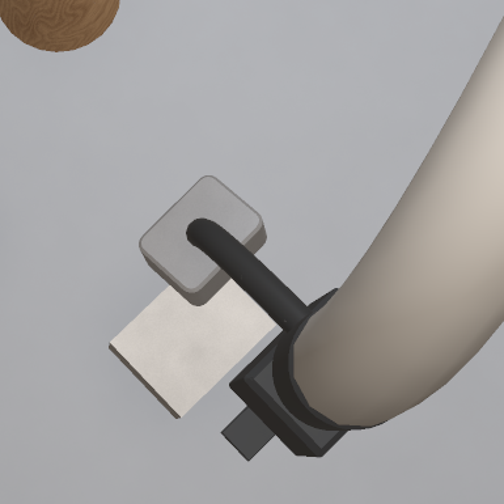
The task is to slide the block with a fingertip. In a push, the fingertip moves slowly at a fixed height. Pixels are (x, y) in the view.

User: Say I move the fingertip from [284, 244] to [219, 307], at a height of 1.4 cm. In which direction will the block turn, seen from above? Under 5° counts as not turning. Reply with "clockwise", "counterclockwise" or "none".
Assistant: none
